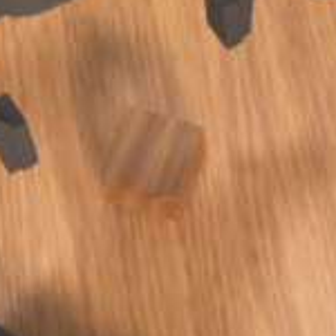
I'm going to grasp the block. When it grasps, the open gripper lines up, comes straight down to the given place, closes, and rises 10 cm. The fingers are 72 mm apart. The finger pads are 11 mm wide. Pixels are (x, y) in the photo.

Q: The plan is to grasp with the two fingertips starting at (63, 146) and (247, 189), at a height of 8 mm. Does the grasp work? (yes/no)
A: yes
